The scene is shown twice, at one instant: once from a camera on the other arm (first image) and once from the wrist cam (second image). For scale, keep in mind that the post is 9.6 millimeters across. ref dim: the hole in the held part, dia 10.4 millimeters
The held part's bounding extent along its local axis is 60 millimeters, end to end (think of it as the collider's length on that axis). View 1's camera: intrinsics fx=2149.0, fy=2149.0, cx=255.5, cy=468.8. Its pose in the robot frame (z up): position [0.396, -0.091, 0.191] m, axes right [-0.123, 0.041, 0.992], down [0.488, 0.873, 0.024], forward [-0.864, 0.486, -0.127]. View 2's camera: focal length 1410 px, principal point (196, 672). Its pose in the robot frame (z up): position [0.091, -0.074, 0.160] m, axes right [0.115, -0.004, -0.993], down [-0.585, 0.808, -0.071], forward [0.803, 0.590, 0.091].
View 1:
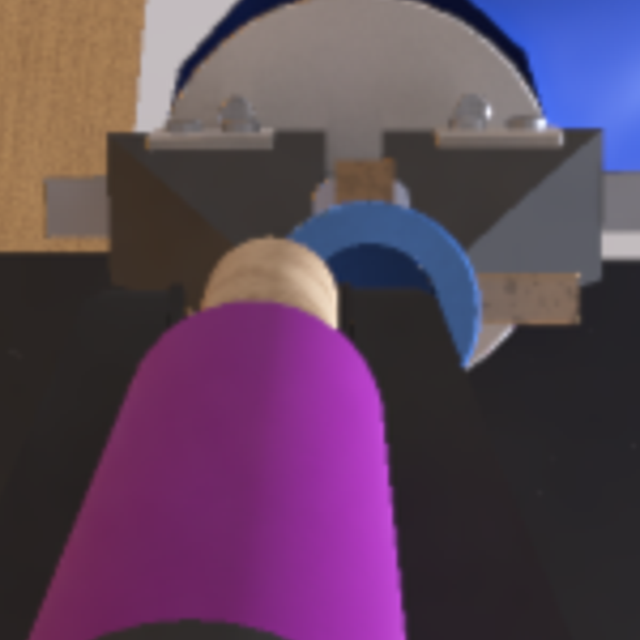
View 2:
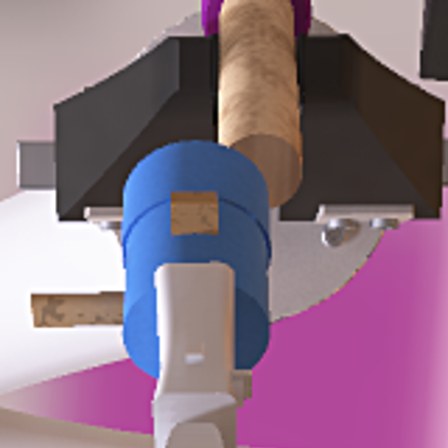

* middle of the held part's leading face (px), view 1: (370, 313)
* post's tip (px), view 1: (271, 303)
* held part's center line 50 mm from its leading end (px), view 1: (353, 281)
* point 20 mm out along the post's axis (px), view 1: (277, 258)
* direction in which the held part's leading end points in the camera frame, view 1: [-0.02, 0.13, -0.99]
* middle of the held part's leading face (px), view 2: (196, 201)
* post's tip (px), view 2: (260, 172)
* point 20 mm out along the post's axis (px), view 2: (262, 276)
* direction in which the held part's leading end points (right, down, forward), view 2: [0.00, -0.84, 0.54]
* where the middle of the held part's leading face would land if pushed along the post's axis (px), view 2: (196, 184)
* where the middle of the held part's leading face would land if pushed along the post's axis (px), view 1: (371, 321)
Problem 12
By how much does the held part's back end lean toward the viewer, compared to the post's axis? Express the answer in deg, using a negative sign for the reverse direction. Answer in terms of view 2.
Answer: -7
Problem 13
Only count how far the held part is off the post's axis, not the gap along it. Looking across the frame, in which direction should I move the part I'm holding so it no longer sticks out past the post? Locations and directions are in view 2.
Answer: To the right.
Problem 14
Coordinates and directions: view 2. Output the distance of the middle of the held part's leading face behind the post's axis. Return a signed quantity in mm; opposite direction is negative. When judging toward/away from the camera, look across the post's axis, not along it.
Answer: 1
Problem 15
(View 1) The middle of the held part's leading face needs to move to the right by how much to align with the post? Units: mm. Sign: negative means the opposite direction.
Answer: -7
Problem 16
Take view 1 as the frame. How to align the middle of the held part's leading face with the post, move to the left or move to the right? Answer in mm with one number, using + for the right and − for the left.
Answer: -7
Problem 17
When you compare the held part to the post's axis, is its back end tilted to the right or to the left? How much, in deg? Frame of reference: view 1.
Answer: left, 1 degree
